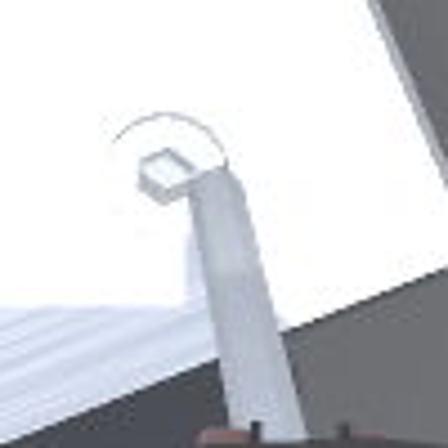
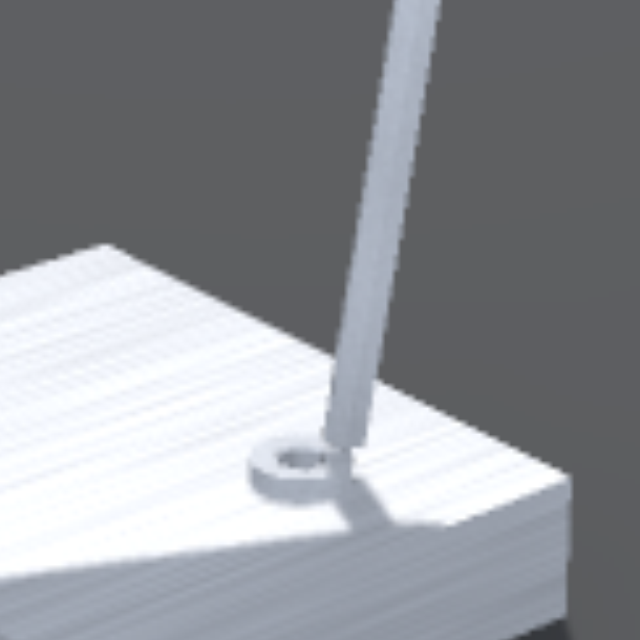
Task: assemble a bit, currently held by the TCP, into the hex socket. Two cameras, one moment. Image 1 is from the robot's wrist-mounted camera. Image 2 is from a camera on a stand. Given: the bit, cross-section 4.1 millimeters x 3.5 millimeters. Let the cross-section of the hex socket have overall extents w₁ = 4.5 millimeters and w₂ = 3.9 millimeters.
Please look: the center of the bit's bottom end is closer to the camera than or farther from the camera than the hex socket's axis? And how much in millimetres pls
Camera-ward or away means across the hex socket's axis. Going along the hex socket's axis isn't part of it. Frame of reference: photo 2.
0.7 mm farther
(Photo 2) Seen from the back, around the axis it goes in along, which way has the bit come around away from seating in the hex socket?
Clockwise
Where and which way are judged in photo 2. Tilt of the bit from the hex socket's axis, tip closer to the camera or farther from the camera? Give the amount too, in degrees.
2° farther
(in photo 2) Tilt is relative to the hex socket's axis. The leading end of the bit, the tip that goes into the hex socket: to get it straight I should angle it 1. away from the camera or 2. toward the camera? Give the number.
2
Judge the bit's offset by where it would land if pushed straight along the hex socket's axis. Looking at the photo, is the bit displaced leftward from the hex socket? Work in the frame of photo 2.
No
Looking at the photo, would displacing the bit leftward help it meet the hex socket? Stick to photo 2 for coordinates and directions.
Yes
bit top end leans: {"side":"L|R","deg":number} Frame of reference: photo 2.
{"side":"R","deg":7}
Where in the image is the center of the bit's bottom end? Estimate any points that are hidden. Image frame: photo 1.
(215, 189)
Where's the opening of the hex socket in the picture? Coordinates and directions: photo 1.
(165, 178)
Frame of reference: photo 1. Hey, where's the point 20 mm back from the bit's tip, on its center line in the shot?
(239, 297)
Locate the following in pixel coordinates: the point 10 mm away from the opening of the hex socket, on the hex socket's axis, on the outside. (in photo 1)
(157, 220)
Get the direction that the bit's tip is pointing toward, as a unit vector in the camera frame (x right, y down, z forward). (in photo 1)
[-0.11, -0.31, 0.94]
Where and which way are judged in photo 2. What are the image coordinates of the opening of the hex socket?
(301, 456)
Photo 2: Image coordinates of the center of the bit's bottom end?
(343, 440)
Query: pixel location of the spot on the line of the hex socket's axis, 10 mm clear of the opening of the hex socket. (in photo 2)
(303, 351)
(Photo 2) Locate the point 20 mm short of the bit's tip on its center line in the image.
(378, 231)
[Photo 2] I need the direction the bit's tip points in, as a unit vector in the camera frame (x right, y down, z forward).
[-0.17, 0.93, 0.33]
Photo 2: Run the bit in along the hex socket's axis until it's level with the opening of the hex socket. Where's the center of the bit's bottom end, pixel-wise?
(343, 453)
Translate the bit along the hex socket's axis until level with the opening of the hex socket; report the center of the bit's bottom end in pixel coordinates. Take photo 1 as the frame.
(216, 184)
